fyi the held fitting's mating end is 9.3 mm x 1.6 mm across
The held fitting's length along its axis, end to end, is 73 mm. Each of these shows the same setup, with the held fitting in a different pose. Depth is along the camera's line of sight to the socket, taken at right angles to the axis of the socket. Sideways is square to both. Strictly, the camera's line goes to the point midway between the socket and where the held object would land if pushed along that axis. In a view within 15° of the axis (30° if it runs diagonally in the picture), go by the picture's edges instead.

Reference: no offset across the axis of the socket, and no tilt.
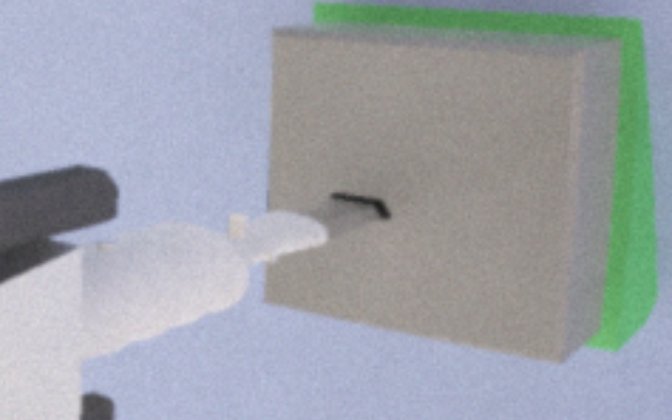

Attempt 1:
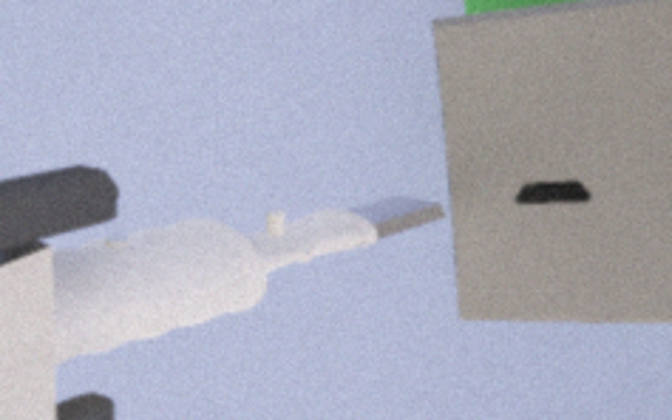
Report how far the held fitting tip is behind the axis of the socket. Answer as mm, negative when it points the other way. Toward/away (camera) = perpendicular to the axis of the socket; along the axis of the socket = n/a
+16
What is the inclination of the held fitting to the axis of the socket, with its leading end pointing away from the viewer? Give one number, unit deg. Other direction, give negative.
-8.7
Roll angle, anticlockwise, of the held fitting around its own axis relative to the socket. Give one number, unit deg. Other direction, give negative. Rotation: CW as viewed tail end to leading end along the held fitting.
-8.9
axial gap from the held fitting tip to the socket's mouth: 4 mm

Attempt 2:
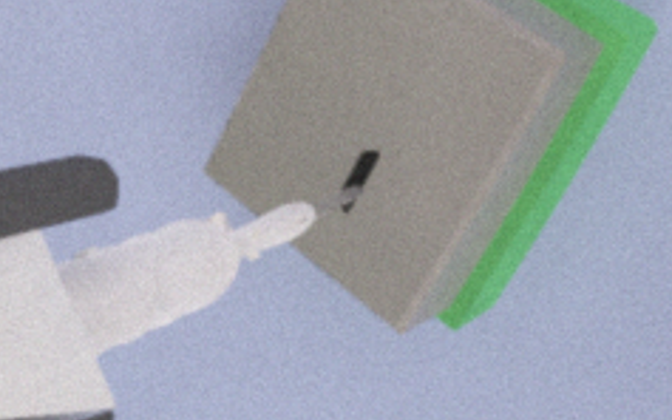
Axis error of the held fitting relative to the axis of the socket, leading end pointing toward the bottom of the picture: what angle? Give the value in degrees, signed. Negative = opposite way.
-2.4
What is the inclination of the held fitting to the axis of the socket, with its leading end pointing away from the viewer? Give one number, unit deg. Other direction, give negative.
+1.1
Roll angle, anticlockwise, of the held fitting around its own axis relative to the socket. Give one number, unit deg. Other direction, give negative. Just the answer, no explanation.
-31.6
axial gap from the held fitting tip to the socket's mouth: 6 mm

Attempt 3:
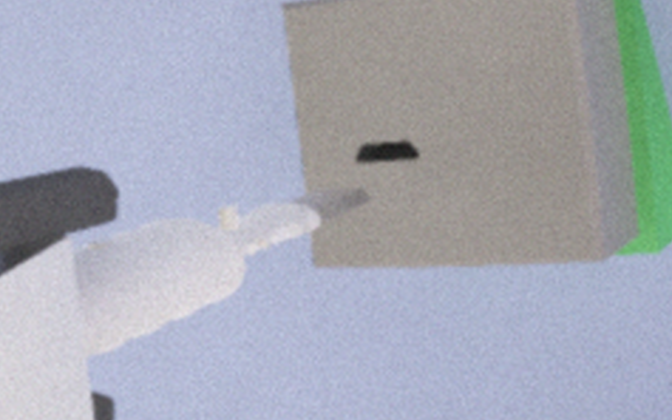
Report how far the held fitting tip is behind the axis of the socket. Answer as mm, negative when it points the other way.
+2
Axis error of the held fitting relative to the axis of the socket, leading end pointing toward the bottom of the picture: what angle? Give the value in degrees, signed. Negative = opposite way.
-2.5
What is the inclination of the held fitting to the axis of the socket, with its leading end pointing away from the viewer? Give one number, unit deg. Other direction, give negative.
+1.5
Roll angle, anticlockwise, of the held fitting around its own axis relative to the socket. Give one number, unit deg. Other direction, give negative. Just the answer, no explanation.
-2.1
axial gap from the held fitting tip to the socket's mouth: 12 mm
